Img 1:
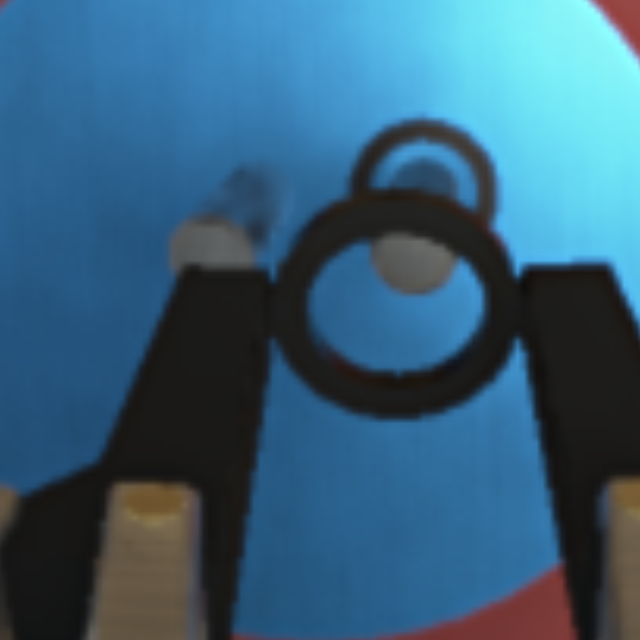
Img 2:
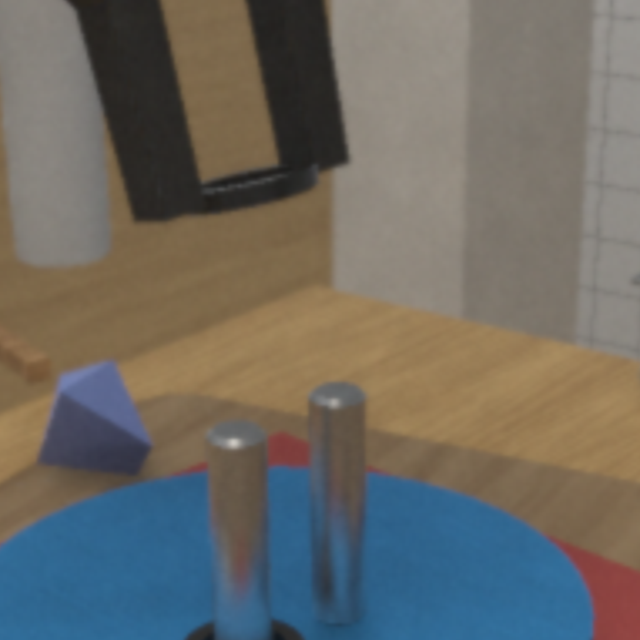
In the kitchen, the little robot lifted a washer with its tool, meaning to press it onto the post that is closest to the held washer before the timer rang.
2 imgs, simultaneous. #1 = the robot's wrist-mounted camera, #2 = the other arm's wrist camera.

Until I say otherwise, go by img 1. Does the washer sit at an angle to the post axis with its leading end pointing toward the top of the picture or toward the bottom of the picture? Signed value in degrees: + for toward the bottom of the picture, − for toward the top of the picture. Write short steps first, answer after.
Leading end at (396, 298)
10 mm back along its center line: (397, 342)
If it were straight, that would be at (392, 321)
The difference has a component of 20.9 px toward the bottom of the picture
At about 9.4 px/mm, that's 20.9 / 9.4 = 2.2 mm
Its back end leans asin(2.2 / 10) = 13° that way, so its leading end points toward the top of the picture
Final answer: -13
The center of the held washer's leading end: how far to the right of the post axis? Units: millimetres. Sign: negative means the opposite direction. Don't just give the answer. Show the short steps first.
Leading end at (396, 298), post at (414, 255)
Gap along the axis ≈ 48.1 mm
Pushed straight on, it lands at (412, 215)
Its miss has a component of 2.0 px to the left
Scale that way ≈ 7.2 px/mm
Offset = 2.0 / 7.2 = 0.3 mm
Final answer: -0.3
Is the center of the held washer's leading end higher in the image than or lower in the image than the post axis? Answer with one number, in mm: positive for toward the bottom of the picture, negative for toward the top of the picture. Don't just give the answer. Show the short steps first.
Leading end at (396, 298), post at (414, 255)
Gap along the axis ≈ 48.1 mm
Pushed straight on, it lands at (412, 215)
Its miss has a component of 40.3 px toward the top of the picture
Scale that way ≈ 6.93 px/mm
Offset = 40.3 / 6.93 = 5.8 mm
Final answer: -5.8
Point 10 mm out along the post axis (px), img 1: (411, 271)
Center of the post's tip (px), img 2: (236, 429)
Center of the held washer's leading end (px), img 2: (249, 199)
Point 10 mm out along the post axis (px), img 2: (234, 382)
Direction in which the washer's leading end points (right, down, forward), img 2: [0.21, 0.94, 0.26]
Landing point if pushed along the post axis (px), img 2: (256, 437)
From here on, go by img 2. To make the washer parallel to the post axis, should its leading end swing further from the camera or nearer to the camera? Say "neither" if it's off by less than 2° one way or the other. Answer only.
Further
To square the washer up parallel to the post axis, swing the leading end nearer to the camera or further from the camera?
Further
